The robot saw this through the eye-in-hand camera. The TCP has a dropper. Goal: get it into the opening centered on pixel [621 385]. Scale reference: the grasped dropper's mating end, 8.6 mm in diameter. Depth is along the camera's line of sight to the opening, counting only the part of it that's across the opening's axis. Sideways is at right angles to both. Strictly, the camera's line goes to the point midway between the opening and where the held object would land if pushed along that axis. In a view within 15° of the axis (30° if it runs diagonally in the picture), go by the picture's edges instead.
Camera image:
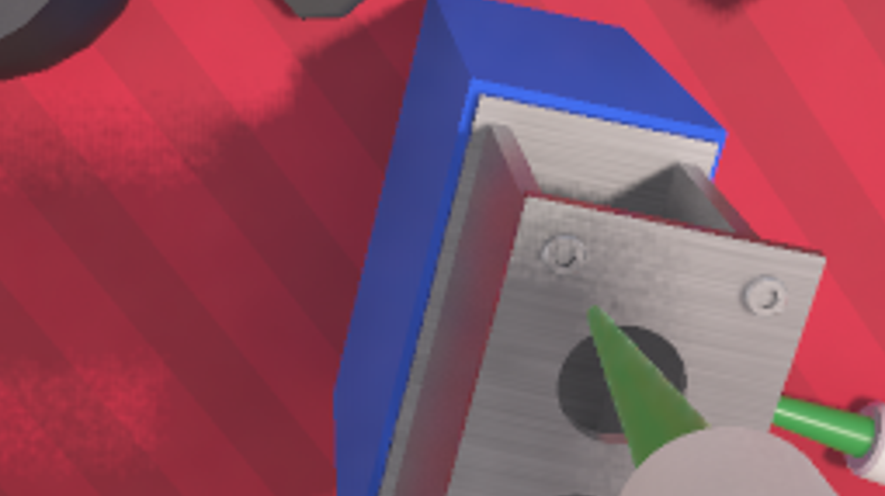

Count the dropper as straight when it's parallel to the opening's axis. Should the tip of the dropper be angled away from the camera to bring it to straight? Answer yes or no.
no
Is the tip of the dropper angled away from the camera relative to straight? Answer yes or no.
yes
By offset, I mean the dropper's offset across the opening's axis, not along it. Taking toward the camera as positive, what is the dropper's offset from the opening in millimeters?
17 mm
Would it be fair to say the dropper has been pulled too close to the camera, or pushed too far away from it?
pulled
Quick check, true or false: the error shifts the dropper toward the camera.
True
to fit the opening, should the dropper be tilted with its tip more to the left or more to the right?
right
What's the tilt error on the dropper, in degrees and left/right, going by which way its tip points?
2° left
